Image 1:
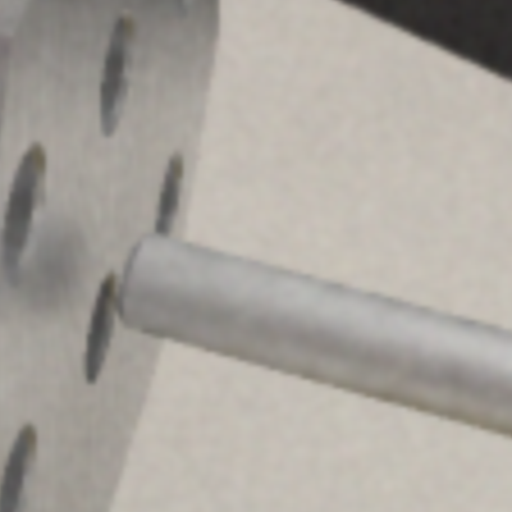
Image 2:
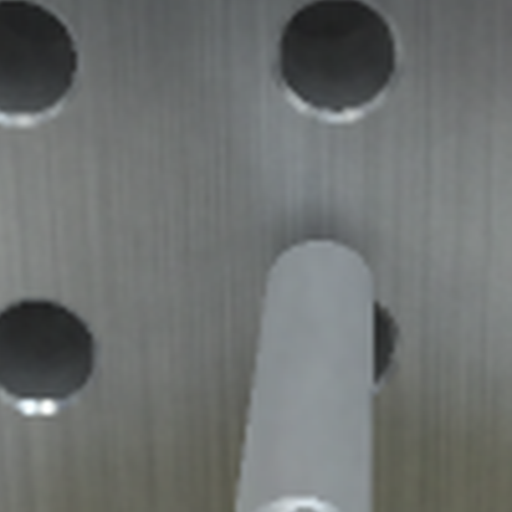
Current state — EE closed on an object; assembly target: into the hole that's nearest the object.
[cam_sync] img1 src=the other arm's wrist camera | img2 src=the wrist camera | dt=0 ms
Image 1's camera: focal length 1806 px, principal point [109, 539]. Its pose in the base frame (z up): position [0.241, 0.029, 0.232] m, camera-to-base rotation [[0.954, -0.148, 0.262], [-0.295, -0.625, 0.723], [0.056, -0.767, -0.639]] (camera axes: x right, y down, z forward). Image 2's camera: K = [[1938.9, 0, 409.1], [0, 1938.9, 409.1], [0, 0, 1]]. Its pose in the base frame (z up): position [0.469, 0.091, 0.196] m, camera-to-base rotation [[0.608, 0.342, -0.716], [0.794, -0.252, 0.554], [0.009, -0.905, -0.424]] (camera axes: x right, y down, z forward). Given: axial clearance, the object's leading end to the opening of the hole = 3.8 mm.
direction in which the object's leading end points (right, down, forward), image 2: [-0.01, -0.46, 0.89]

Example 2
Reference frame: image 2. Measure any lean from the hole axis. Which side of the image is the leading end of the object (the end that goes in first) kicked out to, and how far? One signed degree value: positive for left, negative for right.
-4°

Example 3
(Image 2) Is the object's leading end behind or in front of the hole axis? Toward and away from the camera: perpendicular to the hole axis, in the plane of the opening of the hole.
in front
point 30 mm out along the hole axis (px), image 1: [337, 375]
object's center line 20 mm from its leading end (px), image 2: [314, 365]
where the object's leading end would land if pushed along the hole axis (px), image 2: [319, 273]
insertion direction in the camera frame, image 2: [-0.08, -0.42, 0.90]
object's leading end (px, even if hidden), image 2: [320, 285]

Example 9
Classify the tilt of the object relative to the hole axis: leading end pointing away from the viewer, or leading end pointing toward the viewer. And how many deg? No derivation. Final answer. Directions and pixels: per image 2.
toward, 2 deg

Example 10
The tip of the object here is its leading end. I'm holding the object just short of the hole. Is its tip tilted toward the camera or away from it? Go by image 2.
Toward the camera.
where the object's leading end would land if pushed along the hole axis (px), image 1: [100, 272]
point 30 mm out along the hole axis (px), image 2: [352, 467]

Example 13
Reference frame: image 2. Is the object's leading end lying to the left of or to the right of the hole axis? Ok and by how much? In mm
left, 1 mm
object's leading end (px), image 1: [130, 278]
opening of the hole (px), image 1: [101, 327]
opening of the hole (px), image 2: [339, 349]
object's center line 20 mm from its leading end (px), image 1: [289, 322]

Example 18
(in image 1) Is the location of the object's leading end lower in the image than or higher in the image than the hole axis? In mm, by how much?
higher, 7 mm
